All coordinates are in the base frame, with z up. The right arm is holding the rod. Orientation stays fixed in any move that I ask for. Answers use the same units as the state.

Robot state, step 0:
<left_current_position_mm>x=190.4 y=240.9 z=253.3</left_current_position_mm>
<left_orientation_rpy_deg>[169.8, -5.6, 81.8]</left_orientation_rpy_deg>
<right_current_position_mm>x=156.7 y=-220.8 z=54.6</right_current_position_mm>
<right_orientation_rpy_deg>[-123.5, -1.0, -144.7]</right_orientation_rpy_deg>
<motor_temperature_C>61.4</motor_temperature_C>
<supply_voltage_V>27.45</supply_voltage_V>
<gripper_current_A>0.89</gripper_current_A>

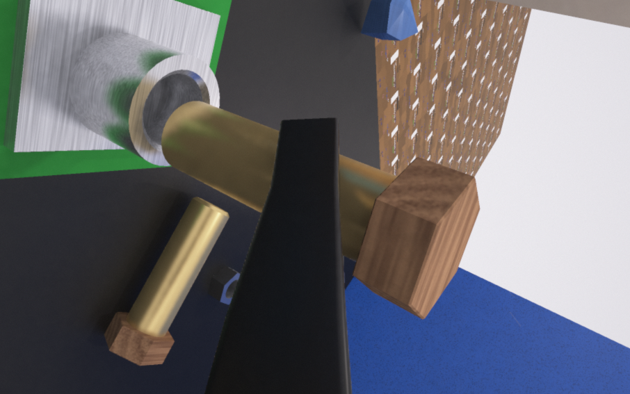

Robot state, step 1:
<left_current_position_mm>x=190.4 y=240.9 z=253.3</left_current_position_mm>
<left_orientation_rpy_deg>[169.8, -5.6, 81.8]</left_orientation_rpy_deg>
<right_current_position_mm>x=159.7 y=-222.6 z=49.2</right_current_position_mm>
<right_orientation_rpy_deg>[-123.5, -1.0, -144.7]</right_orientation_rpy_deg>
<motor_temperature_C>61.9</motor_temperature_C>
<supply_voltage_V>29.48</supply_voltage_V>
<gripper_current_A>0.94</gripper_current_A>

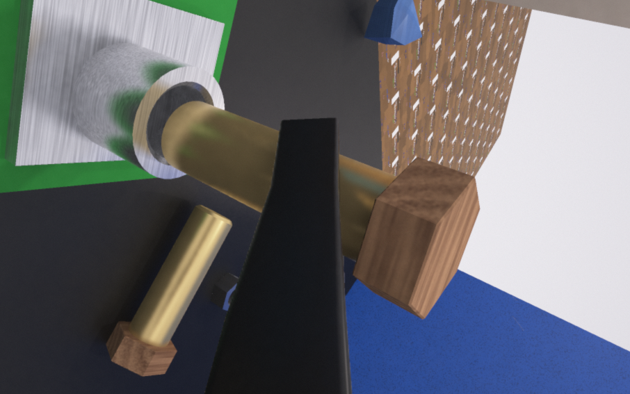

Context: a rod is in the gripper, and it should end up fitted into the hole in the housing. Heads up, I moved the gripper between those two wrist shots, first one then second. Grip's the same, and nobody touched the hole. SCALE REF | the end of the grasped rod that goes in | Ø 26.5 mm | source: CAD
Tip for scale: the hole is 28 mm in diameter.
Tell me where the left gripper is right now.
x=190.4 y=240.9 z=253.3

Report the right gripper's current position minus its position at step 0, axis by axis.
x=3.0 y=-1.8 z=-5.4
